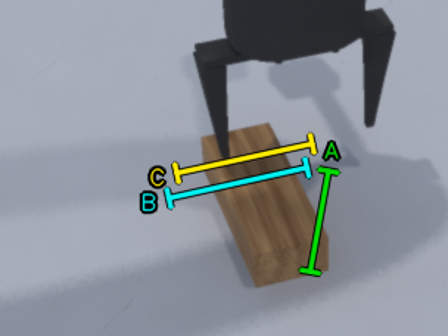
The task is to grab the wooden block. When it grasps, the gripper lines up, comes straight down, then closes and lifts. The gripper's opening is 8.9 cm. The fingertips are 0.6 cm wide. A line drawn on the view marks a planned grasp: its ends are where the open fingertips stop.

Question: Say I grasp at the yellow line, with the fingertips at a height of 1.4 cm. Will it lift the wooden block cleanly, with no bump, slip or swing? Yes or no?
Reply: Yes
